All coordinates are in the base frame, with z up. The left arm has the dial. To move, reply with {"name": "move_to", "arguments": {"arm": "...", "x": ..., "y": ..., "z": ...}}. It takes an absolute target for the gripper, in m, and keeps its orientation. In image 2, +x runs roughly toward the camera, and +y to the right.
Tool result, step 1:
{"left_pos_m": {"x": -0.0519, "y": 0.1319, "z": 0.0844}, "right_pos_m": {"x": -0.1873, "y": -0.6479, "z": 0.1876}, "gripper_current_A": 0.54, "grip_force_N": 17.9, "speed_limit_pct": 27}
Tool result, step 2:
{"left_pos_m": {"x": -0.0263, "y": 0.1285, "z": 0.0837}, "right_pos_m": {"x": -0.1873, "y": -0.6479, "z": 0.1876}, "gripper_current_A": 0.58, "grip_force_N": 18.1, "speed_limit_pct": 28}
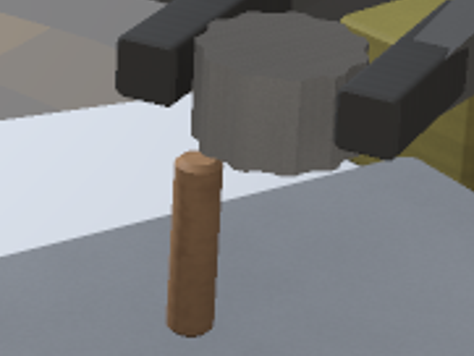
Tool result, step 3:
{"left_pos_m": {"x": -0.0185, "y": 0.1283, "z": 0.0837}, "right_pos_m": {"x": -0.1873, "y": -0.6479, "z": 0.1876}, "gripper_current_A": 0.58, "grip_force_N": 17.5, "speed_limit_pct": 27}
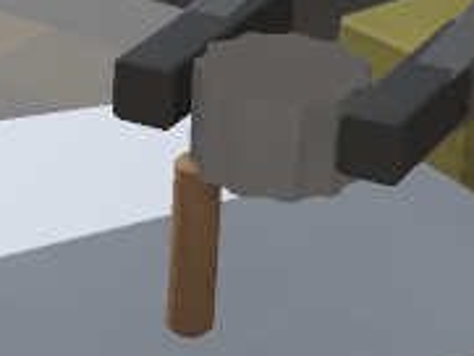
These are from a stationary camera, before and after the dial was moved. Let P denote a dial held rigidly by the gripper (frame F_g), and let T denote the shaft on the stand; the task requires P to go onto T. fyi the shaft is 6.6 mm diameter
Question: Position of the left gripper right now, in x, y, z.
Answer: {"x": -0.0185, "y": 0.1283, "z": 0.0837}

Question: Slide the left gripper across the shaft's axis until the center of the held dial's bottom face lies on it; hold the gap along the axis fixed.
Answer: {"name": "move_to", "arguments": {"arm": "left", "x": -0.0223, "y": 0.1180, "z": 0.0837}}
